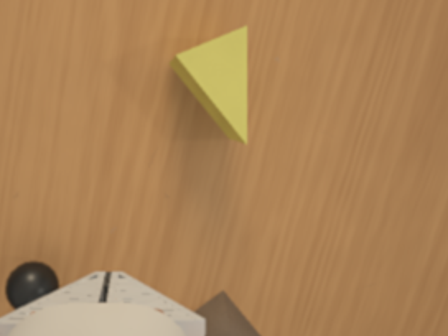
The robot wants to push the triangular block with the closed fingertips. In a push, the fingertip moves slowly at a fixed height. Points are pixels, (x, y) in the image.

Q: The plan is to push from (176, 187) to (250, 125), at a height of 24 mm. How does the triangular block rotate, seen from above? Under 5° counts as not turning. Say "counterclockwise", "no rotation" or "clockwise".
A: counterclockwise
